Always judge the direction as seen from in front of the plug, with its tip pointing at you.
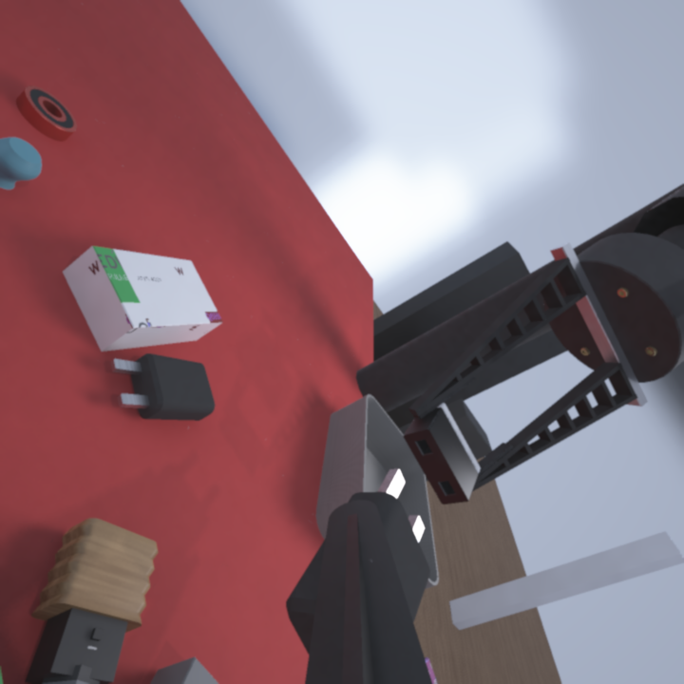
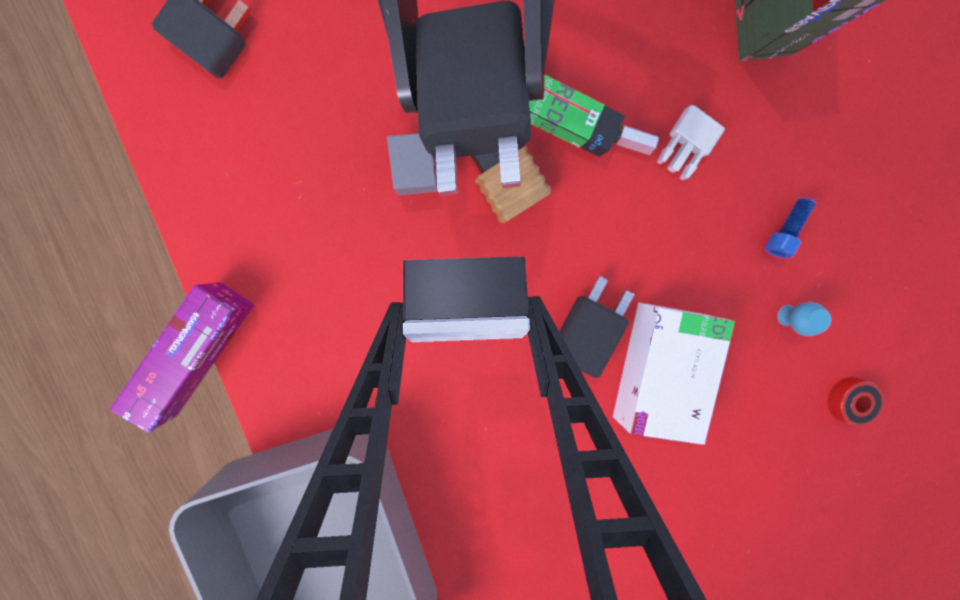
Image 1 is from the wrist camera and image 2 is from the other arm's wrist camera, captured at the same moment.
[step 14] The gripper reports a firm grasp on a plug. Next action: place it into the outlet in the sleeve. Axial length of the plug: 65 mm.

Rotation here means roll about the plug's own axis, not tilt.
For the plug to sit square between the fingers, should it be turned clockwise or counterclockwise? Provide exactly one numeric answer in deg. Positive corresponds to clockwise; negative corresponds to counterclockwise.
-6
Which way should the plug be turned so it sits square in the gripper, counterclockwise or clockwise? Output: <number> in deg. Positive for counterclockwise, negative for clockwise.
6
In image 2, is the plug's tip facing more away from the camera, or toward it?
toward
